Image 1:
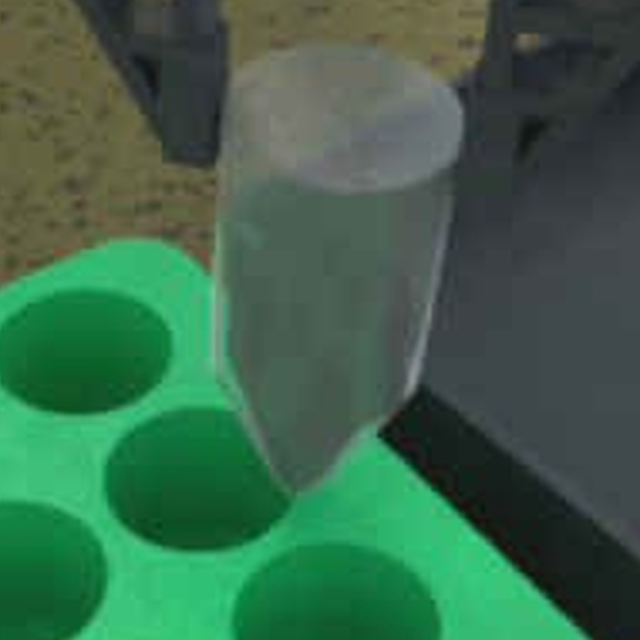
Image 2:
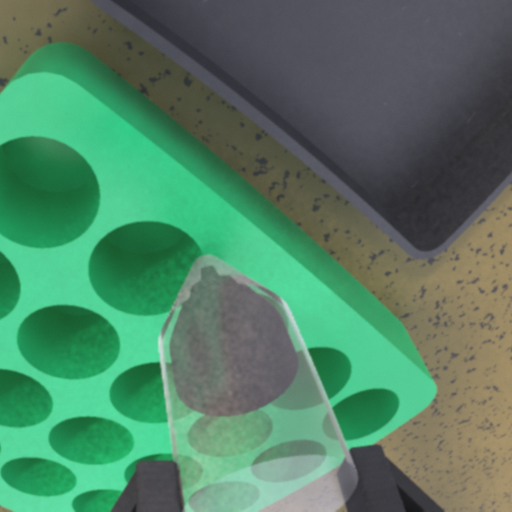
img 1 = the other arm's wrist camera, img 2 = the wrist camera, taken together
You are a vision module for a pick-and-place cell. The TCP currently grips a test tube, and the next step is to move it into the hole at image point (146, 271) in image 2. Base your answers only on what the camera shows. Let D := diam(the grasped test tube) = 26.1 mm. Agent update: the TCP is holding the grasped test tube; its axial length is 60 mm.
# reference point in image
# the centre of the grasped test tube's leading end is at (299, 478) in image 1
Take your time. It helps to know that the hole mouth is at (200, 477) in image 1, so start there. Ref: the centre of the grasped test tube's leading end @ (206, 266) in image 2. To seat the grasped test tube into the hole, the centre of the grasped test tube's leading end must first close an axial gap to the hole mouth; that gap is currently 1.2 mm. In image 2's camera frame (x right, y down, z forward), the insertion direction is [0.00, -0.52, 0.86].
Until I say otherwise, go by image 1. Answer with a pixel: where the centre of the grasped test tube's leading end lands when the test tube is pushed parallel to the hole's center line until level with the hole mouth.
(299, 484)
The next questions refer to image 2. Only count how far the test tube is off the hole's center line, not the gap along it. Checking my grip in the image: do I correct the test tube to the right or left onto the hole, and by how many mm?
Left, 13.5 mm
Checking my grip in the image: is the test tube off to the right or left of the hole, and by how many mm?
Right, 13.5 mm
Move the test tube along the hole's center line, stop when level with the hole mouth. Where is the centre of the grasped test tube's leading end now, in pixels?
(205, 263)
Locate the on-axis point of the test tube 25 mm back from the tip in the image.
(228, 344)
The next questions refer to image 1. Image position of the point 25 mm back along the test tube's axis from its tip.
(315, 346)
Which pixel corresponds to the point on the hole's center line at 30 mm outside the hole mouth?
(195, 313)
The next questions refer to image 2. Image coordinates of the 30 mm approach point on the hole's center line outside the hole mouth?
(150, 368)
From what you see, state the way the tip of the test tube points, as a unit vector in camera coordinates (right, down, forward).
[-0.05, -0.52, 0.86]
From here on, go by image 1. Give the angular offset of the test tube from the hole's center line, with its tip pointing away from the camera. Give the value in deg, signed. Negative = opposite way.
+1
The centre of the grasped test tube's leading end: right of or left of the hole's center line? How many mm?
right, 13.5 mm
